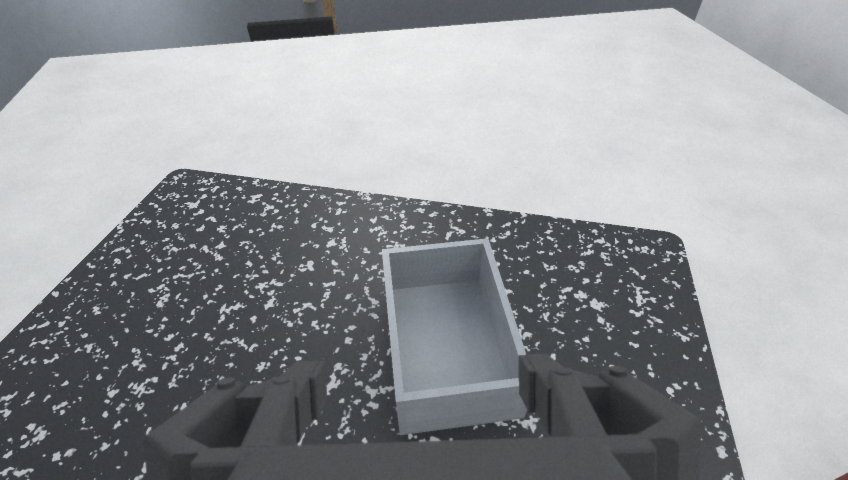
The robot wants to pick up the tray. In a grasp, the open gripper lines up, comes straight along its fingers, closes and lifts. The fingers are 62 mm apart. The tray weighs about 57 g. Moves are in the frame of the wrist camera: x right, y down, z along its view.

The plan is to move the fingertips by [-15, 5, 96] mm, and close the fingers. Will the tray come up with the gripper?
Yes
